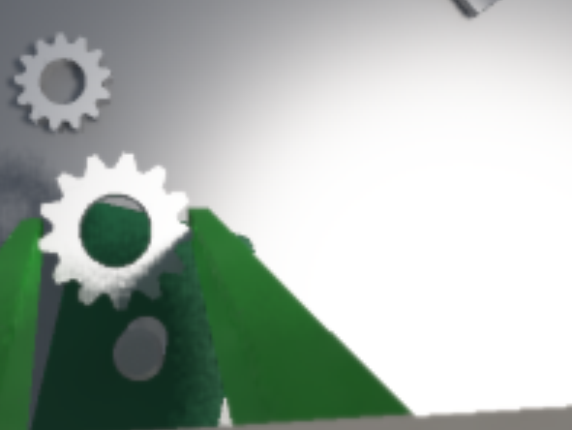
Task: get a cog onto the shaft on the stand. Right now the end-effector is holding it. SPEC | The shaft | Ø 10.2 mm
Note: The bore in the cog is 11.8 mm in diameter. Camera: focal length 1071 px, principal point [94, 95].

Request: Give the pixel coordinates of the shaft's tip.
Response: [138, 355]
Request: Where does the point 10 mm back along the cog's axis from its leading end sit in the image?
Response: [115, 230]
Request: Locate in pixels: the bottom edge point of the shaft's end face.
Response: [138, 374]
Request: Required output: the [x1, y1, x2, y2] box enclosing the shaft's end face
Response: [119, 335, 157, 374]
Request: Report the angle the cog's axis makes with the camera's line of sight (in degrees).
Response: 1°
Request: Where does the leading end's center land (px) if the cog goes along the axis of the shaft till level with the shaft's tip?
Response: [126, 236]
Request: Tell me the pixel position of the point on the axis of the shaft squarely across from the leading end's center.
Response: [130, 374]
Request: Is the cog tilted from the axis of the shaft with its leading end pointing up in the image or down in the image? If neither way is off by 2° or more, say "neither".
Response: neither
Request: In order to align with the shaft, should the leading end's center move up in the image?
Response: No
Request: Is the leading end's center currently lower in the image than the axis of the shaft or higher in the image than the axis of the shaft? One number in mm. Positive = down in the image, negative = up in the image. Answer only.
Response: -23.3
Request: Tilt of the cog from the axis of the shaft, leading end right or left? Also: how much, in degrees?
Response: Left, 3°
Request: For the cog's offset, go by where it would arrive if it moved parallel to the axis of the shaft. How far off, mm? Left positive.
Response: 2.4 mm
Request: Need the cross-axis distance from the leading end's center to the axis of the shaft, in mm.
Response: 23.4 mm
